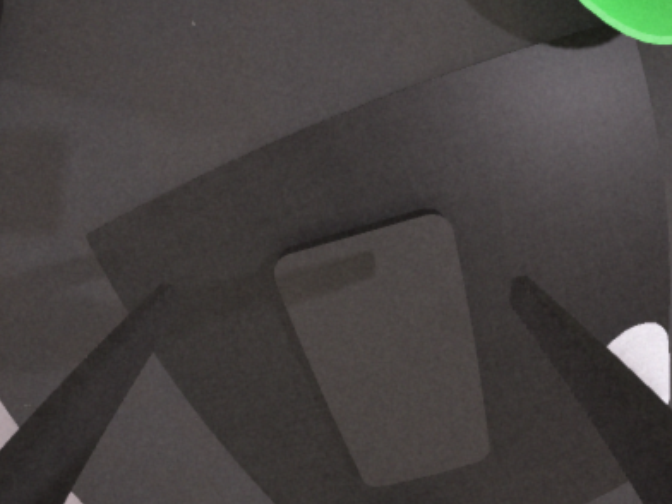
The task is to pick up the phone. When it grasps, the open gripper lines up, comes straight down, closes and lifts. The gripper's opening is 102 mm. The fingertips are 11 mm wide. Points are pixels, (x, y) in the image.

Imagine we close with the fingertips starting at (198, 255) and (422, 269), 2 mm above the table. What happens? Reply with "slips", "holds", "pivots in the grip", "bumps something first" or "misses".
bumps something first
